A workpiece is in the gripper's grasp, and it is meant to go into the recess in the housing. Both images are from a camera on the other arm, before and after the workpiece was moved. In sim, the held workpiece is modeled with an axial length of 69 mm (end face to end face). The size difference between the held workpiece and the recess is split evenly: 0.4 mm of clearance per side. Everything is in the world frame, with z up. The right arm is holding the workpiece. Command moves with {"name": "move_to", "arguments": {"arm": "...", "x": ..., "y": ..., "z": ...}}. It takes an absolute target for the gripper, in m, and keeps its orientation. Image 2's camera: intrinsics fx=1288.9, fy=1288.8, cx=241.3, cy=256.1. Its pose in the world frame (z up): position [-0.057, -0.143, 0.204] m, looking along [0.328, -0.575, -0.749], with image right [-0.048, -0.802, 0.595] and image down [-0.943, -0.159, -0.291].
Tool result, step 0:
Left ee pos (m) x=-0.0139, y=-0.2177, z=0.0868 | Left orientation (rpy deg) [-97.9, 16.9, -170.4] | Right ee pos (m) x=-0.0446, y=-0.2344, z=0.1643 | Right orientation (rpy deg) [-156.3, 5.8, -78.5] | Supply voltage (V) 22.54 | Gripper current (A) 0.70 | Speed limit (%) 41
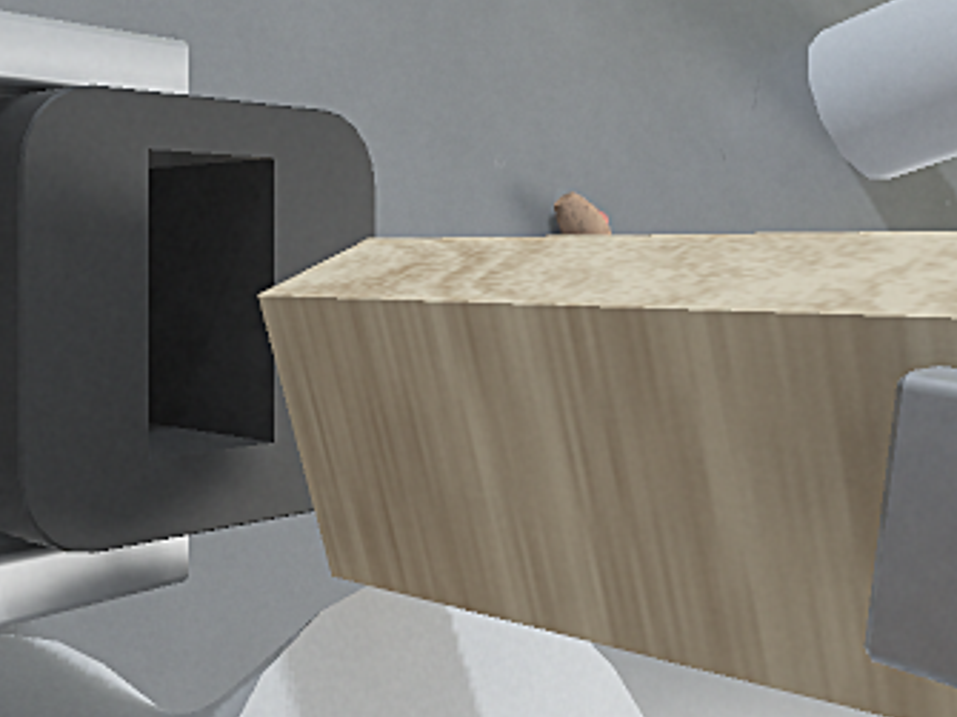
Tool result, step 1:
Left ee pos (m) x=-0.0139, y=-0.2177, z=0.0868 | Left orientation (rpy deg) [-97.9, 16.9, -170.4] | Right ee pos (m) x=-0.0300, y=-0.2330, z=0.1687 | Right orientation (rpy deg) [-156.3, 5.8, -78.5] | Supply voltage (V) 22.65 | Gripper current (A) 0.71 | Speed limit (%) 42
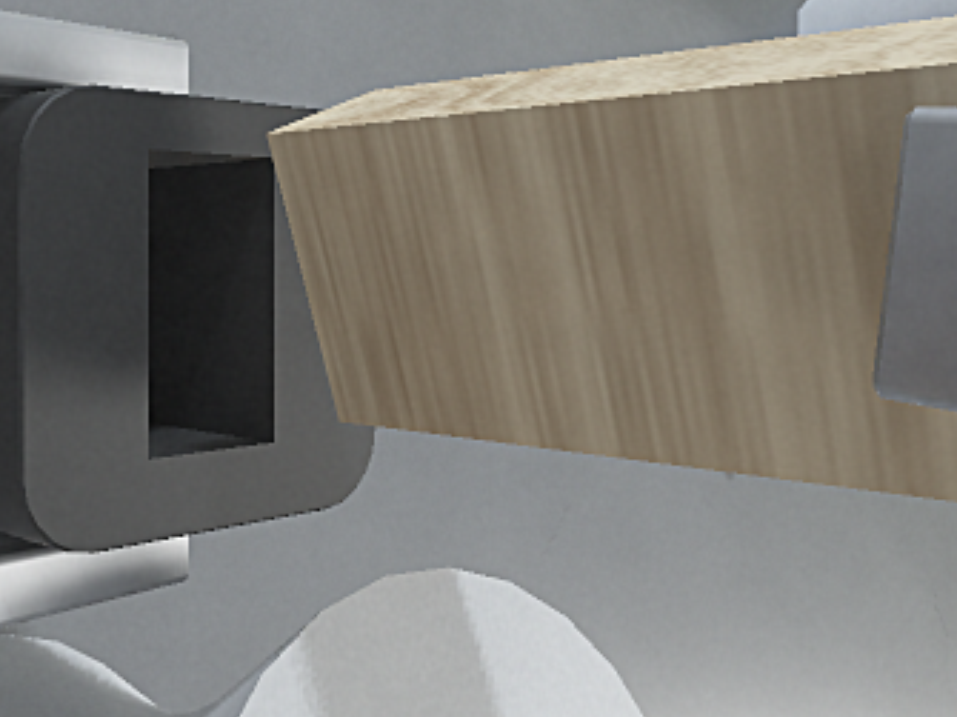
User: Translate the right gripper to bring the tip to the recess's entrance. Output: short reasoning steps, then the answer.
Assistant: Now at x=-0.0300, y=-0.2330, z=0.1687
Move by x=-0.0032, y=0.0093, z=-0.0119
x: -0.0300 - 0.0032 = -0.0332
y: -0.2330 + 0.0093 = -0.2237
z: 0.1687 - 0.0119 = 0.1568
=> {"name": "move_to", "arguments": {"arm": "right", "x": -0.0332, "y": -0.2237, "z": 0.1568}}
